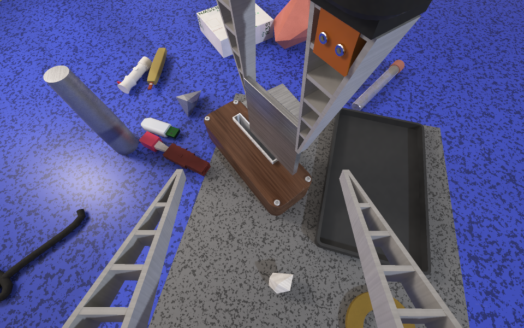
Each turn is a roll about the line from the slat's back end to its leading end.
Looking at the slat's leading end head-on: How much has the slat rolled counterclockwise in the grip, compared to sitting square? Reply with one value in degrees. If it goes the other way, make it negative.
-3.6

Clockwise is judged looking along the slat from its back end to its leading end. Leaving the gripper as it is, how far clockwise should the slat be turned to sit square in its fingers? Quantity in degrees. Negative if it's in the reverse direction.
3.6

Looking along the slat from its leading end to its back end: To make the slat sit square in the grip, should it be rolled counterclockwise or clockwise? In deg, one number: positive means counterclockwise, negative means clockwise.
3.6

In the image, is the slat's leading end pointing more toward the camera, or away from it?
Away

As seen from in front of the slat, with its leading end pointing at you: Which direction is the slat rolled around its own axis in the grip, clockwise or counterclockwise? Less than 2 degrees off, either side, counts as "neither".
Clockwise
